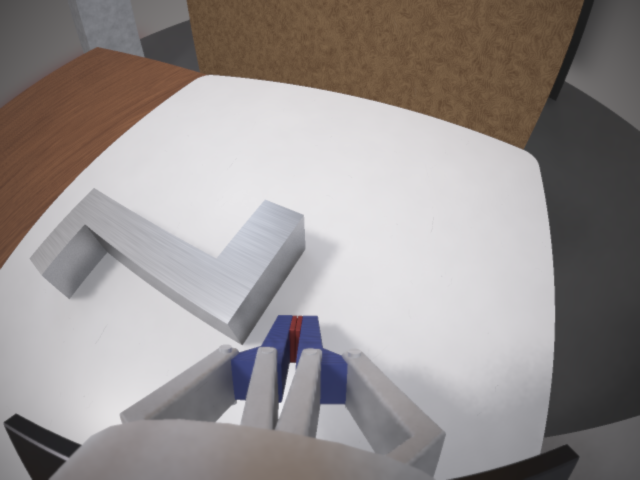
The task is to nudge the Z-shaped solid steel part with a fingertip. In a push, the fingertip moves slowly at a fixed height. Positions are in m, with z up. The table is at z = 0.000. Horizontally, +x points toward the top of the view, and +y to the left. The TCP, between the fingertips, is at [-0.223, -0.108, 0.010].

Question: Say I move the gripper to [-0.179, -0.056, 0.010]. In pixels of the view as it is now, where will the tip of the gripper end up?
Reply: [212, 256]

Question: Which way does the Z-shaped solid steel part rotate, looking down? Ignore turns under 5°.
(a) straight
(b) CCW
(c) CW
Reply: b

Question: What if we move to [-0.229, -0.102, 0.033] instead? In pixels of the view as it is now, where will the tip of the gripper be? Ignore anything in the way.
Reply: [279, 326]
